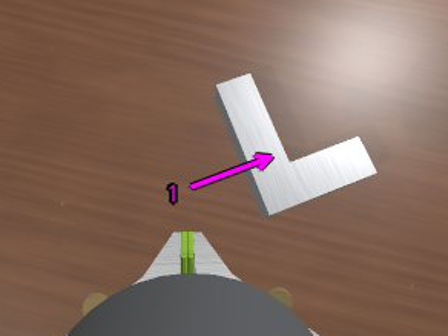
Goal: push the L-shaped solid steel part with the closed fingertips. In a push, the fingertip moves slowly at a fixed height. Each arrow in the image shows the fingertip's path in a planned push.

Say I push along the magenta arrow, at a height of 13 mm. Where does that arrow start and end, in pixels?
From (192, 186) to (270, 157)

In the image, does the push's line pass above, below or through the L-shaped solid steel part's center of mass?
Through it

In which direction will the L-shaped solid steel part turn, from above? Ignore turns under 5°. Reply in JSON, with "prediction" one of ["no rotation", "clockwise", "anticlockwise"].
{"prediction": "no rotation"}
